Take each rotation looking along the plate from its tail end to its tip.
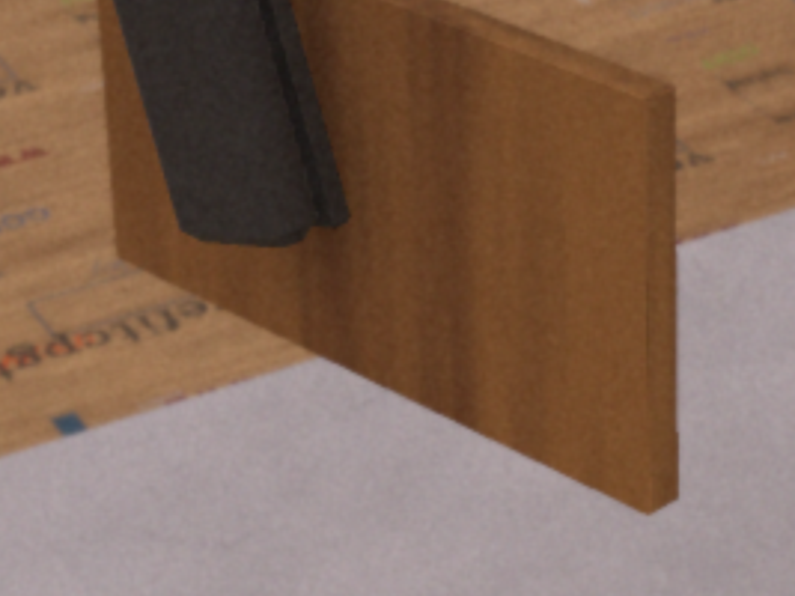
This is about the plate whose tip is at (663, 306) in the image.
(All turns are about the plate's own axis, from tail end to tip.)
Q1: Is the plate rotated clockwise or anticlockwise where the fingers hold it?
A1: Anticlockwise
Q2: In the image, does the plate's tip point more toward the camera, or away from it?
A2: Toward
